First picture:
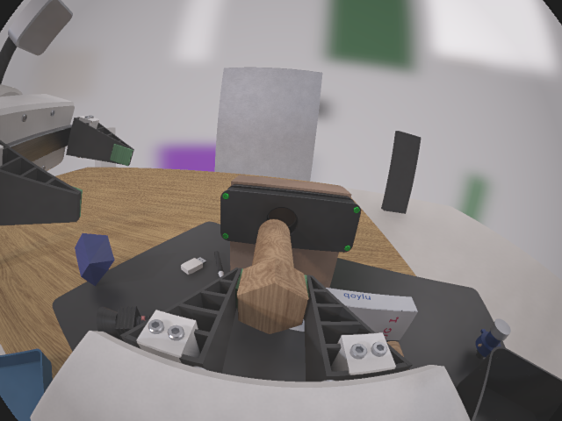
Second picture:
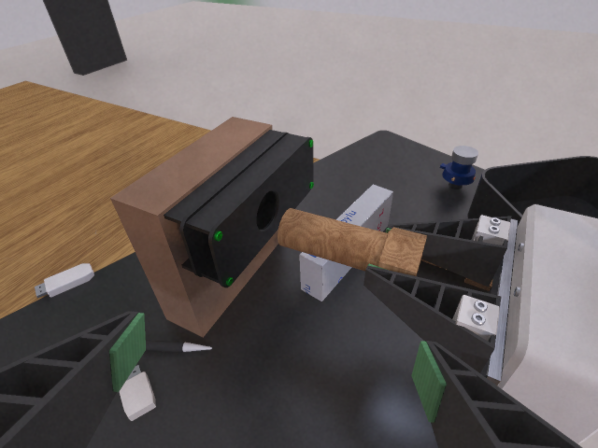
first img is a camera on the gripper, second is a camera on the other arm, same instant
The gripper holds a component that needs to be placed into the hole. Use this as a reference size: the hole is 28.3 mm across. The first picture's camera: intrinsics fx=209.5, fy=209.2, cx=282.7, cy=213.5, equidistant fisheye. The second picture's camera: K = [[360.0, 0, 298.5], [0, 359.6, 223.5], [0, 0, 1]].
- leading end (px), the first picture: (273, 234)
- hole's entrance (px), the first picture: (281, 222)
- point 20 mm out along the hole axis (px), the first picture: (281, 231)
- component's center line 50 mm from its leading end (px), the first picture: (272, 267)
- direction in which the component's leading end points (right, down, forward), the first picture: [-0.03, -0.34, 0.94]
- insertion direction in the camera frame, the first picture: [0.02, -0.34, 0.94]
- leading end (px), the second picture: (286, 227)
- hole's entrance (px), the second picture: (268, 210)
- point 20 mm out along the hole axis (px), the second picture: (293, 218)
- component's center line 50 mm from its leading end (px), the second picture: (357, 246)
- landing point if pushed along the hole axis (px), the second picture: (264, 219)
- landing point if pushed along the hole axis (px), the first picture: (275, 225)
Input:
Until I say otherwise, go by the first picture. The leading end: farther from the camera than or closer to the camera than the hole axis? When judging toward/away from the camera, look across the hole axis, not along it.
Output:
farther
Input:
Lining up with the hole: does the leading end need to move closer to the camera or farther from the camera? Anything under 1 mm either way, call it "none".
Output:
closer
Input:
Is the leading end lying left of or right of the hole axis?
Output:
left
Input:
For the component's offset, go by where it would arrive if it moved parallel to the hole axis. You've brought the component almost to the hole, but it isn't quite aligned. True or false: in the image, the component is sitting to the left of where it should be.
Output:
True
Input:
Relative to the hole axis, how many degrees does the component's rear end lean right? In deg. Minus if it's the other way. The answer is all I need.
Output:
+3
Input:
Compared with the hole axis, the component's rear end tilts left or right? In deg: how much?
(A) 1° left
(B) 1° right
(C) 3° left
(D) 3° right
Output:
D
